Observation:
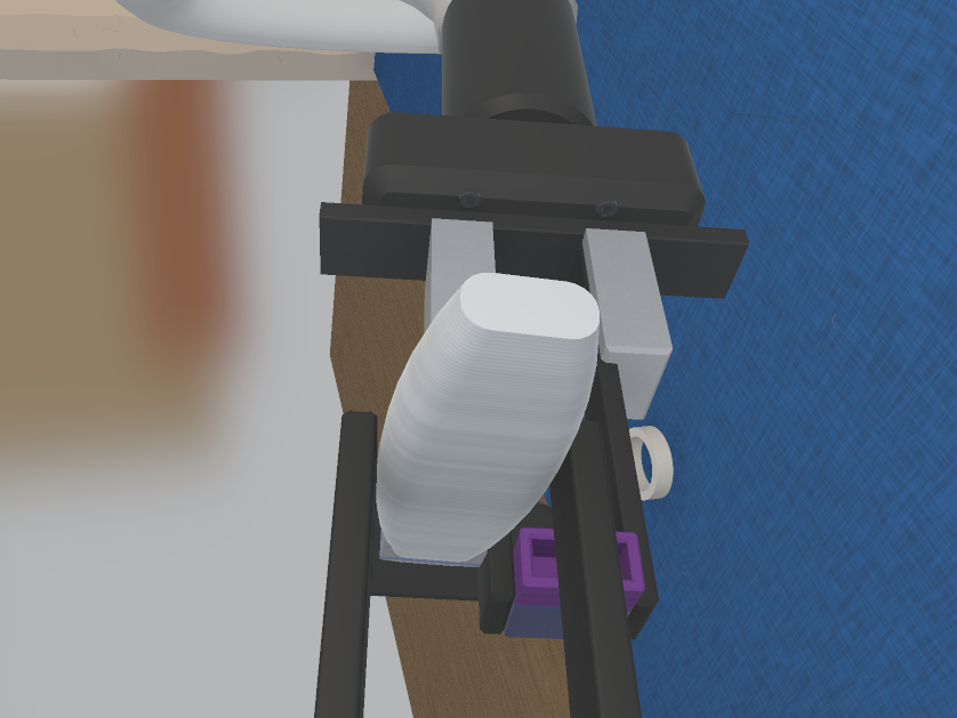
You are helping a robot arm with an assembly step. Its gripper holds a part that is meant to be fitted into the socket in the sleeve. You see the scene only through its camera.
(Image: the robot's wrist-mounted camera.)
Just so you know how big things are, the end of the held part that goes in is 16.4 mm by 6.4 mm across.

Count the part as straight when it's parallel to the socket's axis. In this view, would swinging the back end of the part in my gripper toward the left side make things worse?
No
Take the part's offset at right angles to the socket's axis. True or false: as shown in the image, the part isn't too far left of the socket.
False
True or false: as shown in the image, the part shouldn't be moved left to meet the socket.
True
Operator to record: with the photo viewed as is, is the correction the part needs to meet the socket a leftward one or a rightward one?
Rightward
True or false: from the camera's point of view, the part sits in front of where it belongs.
True
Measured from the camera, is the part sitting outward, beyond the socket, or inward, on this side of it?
Inward
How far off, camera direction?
9.3 mm too close to the camera.
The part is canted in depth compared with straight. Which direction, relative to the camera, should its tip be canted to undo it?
Toward the camera
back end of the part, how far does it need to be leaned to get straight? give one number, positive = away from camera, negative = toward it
+3°
